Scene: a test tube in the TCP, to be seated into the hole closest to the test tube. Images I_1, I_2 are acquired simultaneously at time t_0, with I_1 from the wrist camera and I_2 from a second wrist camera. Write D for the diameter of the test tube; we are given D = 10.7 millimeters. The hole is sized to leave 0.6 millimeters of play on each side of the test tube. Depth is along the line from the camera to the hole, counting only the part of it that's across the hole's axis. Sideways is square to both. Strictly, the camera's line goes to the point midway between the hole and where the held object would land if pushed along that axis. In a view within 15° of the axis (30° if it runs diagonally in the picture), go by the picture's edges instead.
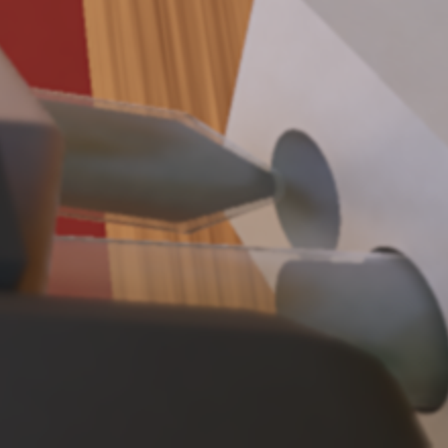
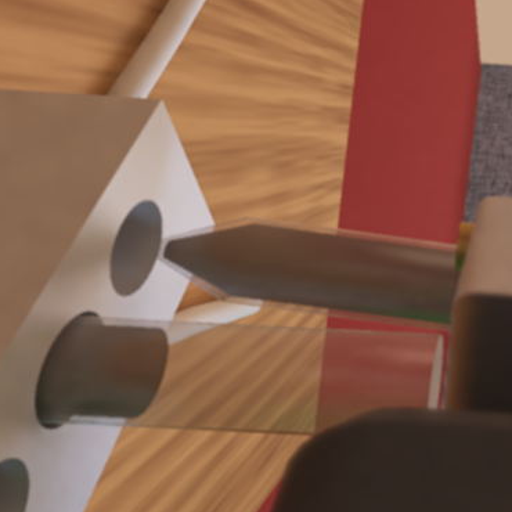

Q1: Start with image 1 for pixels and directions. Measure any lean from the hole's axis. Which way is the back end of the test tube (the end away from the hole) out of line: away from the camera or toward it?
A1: Toward it
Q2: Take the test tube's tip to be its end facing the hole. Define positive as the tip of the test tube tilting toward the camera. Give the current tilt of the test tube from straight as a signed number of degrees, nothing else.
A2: -5
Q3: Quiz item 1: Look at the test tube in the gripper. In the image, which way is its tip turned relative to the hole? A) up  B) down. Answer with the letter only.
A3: B
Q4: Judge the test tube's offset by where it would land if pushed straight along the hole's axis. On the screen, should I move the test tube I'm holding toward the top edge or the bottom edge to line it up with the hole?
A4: bottom
